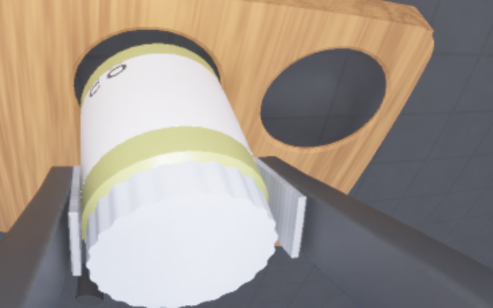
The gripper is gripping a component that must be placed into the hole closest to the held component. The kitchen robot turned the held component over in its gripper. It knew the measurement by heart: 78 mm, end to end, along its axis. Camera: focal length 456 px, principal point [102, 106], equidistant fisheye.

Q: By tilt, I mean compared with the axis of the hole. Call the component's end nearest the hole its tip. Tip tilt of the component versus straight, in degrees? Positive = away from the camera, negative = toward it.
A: +9°
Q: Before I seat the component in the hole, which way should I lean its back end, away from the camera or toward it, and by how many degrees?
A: Away from the camera, by 9 degrees.
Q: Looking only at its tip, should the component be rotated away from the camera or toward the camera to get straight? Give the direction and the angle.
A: Toward the camera, 9°
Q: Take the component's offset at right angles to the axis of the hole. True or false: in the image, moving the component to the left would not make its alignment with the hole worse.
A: True
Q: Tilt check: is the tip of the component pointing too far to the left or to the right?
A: left
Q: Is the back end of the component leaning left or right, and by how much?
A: Right, 7°
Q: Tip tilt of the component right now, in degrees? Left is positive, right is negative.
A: +7°
